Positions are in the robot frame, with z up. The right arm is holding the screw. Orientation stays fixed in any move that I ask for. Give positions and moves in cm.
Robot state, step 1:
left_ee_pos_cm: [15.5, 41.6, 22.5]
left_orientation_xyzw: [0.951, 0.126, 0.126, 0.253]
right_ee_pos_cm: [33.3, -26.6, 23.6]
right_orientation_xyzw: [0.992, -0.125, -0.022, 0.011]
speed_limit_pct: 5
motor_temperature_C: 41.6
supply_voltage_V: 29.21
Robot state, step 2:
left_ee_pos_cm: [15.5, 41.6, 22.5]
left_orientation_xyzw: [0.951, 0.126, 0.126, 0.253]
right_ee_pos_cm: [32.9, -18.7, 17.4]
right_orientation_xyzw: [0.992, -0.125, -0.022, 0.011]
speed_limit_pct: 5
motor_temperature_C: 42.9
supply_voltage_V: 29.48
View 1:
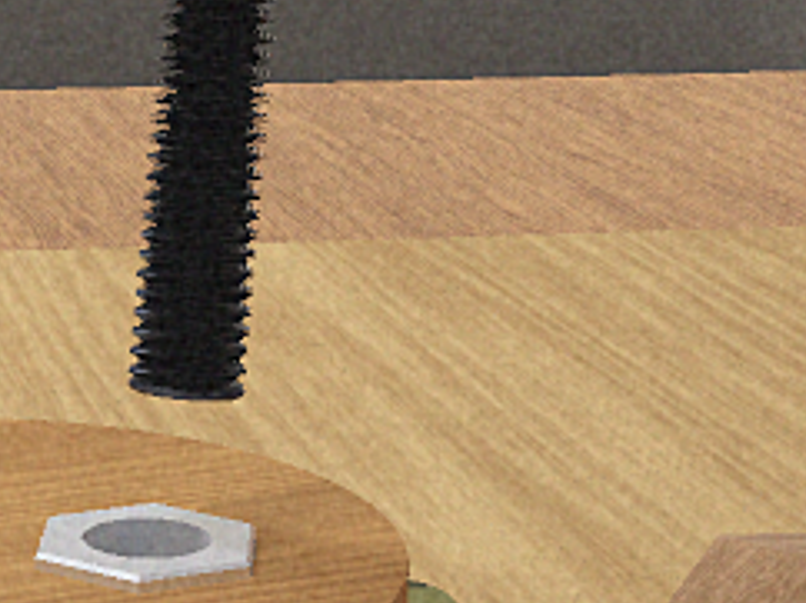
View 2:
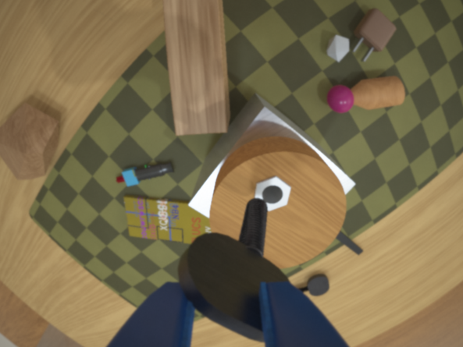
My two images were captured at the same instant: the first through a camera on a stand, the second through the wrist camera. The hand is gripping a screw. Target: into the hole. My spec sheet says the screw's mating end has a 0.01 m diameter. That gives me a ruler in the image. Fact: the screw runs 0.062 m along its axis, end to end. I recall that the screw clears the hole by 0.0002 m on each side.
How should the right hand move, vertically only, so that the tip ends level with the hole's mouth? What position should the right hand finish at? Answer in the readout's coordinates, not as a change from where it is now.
[32.9, -18.7, 16.4]
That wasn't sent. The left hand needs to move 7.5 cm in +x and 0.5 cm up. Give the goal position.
[23.0, 41.6, 23.0]
